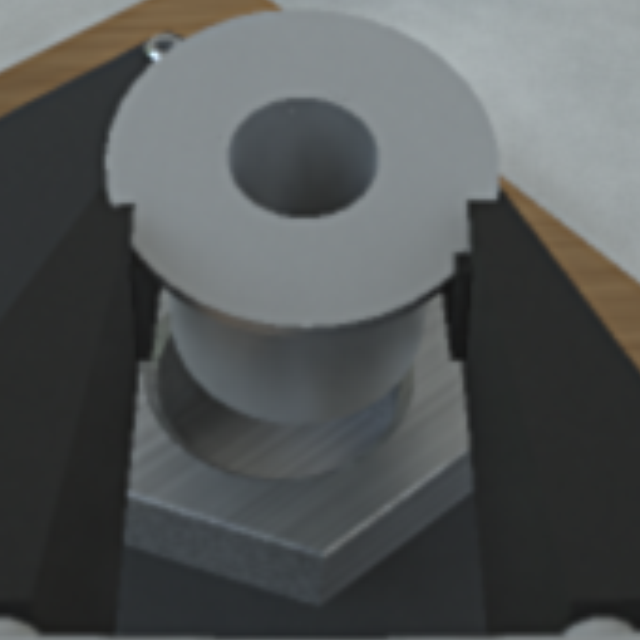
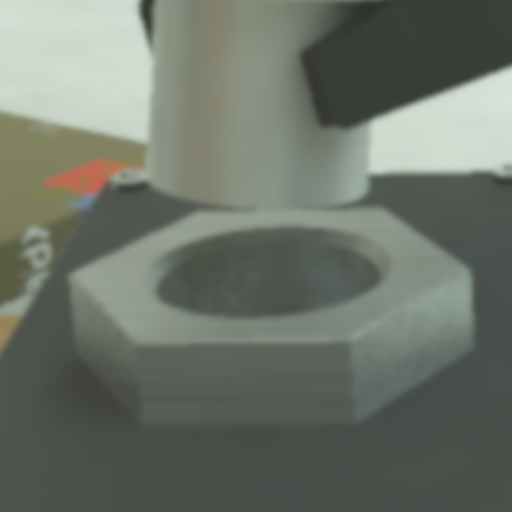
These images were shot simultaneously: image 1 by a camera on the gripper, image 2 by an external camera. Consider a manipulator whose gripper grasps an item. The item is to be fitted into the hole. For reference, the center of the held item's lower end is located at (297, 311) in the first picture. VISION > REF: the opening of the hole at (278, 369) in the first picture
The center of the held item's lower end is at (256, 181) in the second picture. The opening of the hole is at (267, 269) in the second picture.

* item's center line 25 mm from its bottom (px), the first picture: (302, 184)
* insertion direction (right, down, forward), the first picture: [-0.04, 0.72, 0.70]
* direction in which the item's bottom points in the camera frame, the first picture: [-0.02, 0.60, 0.80]
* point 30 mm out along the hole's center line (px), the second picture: (253, 51)
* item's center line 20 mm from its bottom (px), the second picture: (266, 31)
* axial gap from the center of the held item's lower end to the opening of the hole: 1.2 cm
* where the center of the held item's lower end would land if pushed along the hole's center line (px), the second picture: (262, 265)
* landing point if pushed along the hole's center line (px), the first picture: (294, 374)
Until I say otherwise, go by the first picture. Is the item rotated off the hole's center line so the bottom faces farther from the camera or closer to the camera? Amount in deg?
farther, 9°
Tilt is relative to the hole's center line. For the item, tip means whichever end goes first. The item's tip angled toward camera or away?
away
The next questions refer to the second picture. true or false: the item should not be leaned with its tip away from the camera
false
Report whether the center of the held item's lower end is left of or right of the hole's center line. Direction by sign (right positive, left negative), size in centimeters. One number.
-0.1
